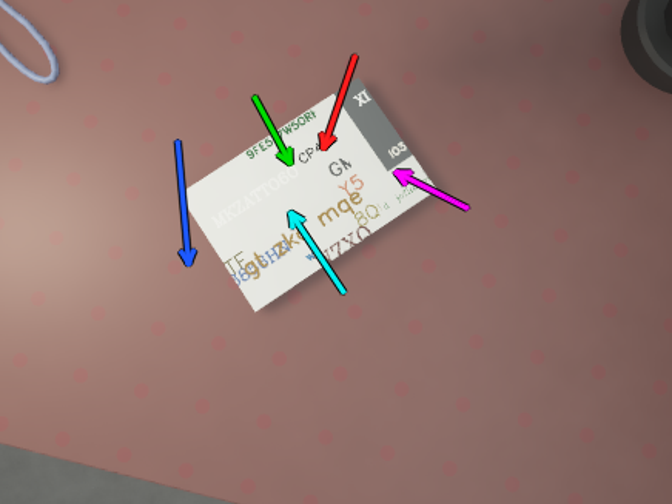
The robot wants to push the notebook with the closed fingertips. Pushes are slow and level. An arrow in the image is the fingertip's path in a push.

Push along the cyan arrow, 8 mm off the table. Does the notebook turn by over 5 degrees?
Yes

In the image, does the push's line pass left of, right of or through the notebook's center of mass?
Left of it

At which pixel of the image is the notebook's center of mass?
(308, 193)

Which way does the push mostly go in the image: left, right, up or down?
up

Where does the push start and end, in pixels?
From (343, 292) to (290, 213)
